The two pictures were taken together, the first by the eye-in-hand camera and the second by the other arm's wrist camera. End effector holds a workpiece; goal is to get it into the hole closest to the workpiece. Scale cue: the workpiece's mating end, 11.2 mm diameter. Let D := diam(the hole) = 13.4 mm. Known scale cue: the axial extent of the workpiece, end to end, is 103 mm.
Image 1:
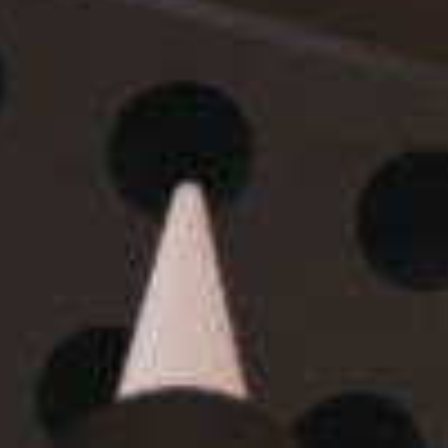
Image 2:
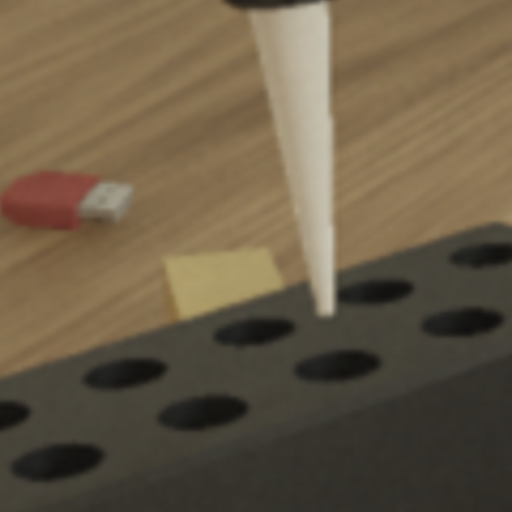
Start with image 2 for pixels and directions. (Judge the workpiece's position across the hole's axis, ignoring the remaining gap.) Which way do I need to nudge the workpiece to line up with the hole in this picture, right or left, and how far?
Right, 1 mm
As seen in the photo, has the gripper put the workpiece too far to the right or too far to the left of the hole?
It has put it too far to the left.
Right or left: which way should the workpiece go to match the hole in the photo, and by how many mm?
Right, 1 mm
